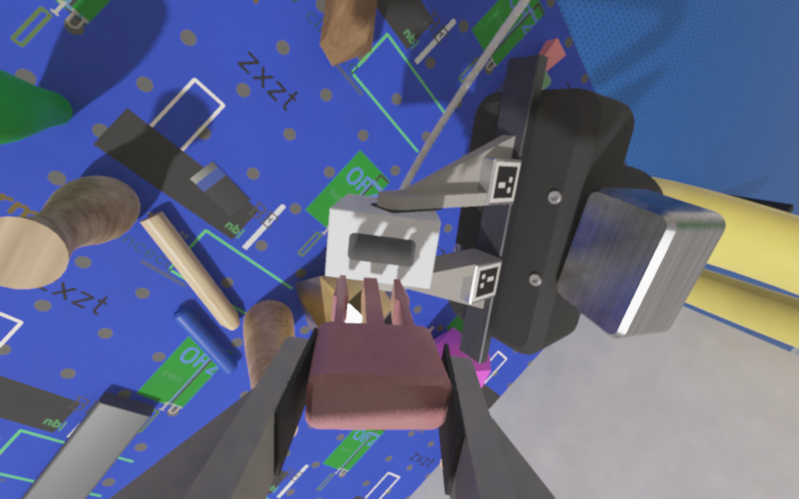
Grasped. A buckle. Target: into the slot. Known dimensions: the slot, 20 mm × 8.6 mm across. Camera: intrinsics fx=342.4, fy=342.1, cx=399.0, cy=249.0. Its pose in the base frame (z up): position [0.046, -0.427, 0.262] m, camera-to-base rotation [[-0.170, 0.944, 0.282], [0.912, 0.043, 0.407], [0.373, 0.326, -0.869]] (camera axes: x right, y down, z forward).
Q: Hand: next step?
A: Swing the buckle's tail end 8 degrees to the left, pivoting on its leading end. Shift the buckle 0.8 mm to the right and 9.6 mm nearer to the camera. Then push it straight in.
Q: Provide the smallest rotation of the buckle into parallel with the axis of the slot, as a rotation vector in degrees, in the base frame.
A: [8, 0, 0]
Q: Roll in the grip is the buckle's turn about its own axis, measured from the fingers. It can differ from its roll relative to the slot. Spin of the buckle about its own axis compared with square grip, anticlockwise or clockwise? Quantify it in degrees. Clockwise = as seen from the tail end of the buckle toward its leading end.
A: 0 degrees
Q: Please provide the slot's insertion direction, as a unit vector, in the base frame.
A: [0.00, 0.39, -0.92]
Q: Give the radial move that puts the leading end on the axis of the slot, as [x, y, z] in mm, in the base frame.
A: [-9.5, 1.4, 0.6]
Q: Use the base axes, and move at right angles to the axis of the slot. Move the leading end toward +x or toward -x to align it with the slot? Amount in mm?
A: 9.5 mm -x
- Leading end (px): x=368, y=289
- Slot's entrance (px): x=381, y=250
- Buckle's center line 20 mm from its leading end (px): x=372, y=324
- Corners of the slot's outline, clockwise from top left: x=349, y=231, x=416, y=240, x=412, y=267, x=347, y=259
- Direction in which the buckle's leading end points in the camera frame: [-0.12, -0.30, 0.95]
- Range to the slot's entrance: 10.3 cm
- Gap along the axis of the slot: 8.4 mm
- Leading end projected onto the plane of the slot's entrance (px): x=371, y=278
